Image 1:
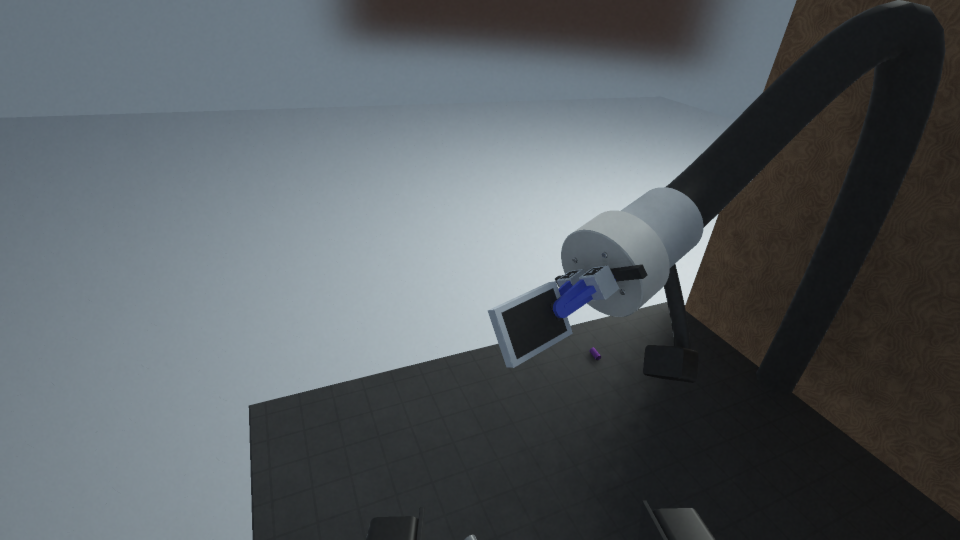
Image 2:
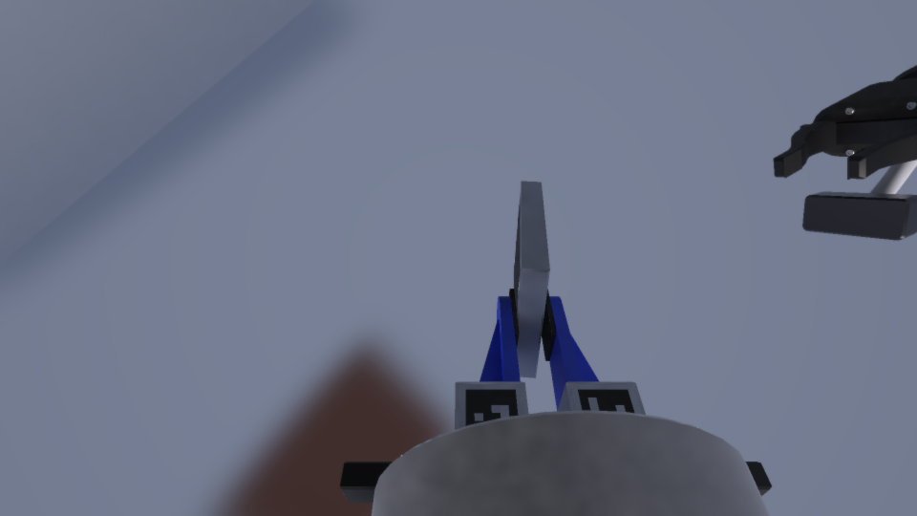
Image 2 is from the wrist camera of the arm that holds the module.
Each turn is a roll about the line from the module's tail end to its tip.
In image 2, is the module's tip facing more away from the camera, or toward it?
away
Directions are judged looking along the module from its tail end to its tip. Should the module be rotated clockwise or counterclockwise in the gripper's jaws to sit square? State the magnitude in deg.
0°
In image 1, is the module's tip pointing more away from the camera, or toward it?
toward
